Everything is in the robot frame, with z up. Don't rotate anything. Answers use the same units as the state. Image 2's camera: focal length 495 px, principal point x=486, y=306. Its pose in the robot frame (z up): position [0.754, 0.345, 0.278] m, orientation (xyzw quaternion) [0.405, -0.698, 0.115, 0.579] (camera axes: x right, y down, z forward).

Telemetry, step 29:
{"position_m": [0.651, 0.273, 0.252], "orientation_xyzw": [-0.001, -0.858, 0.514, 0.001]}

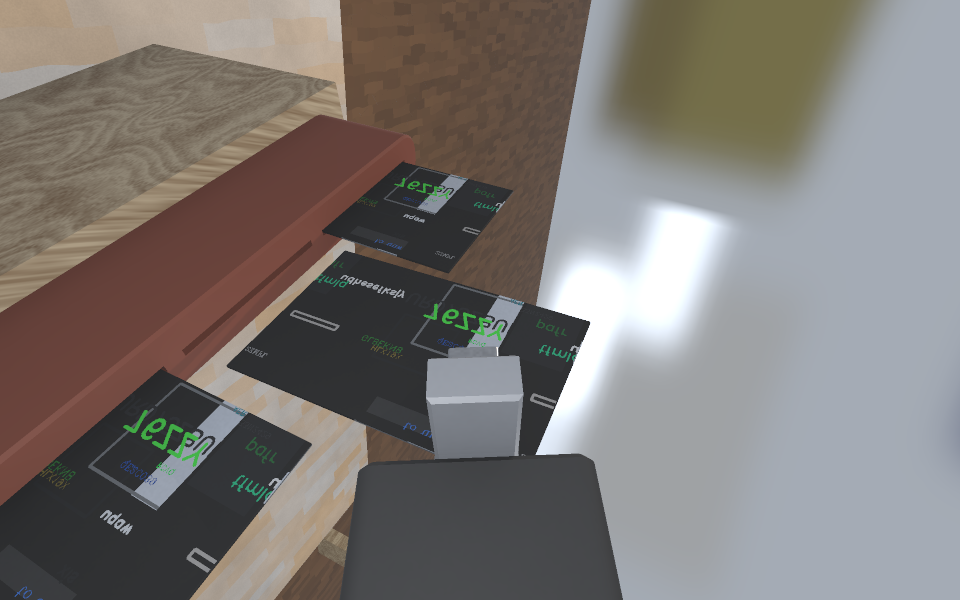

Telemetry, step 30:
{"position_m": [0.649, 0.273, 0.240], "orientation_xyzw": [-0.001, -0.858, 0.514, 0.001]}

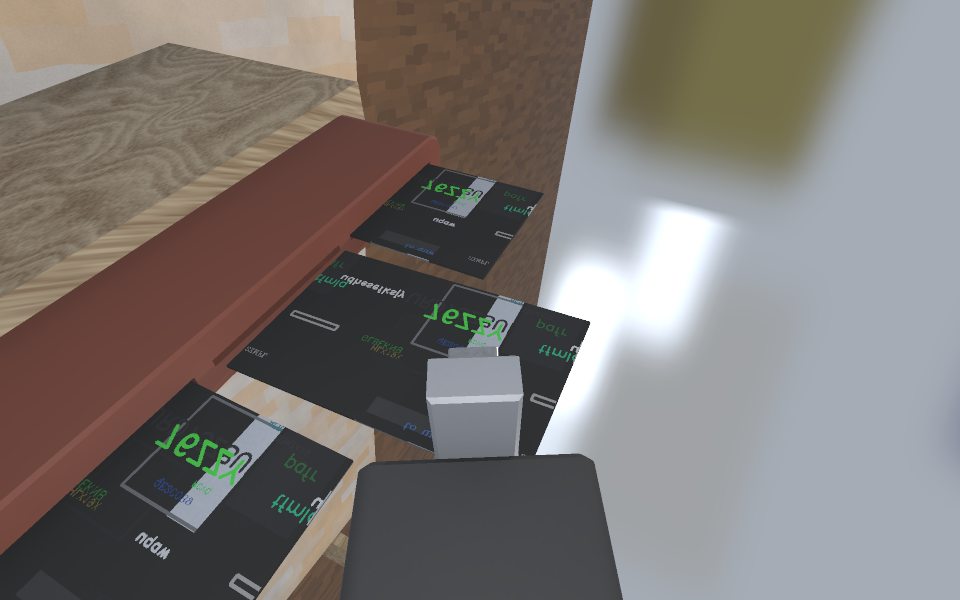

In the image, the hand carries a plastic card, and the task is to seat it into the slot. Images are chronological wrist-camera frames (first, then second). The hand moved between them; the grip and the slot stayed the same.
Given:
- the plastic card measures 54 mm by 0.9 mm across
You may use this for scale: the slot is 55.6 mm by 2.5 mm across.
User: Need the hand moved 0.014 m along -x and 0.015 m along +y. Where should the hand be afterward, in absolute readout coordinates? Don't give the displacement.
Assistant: [0.635, 0.288, 0.240]
